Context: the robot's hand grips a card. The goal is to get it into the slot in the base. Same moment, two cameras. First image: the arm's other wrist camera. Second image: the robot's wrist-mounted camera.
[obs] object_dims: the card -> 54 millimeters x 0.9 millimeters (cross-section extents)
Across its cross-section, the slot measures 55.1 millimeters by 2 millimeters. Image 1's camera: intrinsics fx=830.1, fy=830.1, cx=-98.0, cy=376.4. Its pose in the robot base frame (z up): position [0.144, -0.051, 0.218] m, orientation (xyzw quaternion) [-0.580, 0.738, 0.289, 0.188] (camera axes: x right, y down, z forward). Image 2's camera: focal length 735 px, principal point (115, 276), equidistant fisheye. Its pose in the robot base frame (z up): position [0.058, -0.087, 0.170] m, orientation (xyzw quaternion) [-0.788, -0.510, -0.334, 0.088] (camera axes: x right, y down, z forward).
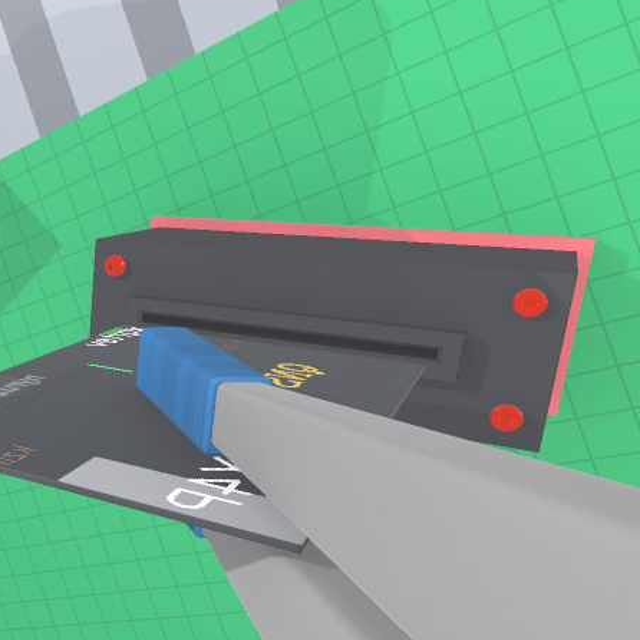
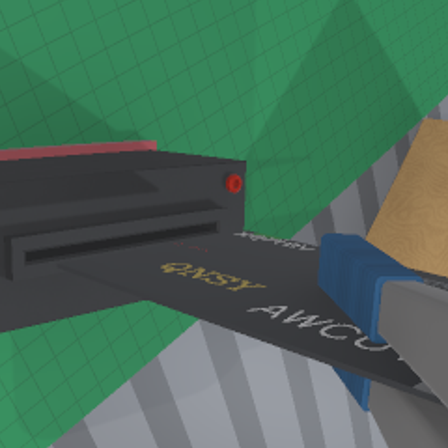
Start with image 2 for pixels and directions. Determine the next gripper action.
It's lined up and straight, so push it straight in.
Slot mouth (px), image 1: (274, 335)
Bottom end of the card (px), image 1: (259, 345)
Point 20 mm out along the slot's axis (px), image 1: (244, 354)
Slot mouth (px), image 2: (132, 240)
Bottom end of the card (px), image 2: (162, 246)
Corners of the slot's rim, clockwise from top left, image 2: (28, 252), (217, 222), (216, 230), (28, 262)
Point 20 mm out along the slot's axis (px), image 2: (194, 256)
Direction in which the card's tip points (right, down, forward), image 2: [-0.62, -0.21, 0.76]
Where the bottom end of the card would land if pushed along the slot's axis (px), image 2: (132, 239)
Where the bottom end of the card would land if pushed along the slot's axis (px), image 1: (273, 336)
